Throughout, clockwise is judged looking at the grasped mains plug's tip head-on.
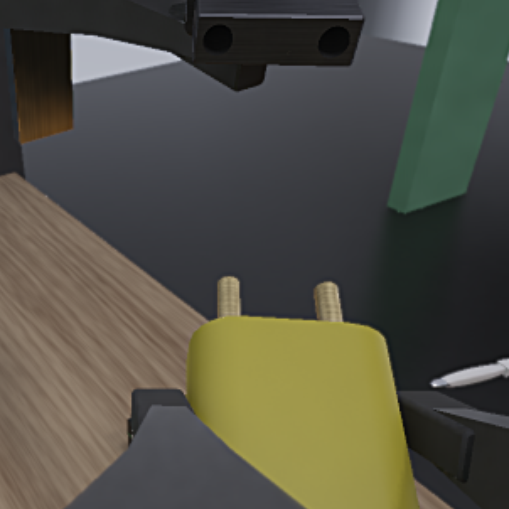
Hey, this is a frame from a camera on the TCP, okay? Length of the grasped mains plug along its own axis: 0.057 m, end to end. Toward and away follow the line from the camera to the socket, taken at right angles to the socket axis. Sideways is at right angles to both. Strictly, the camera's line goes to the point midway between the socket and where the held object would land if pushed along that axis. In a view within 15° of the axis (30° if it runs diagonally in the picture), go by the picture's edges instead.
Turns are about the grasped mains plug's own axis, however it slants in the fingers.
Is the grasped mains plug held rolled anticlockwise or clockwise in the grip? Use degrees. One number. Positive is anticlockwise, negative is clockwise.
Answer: -1
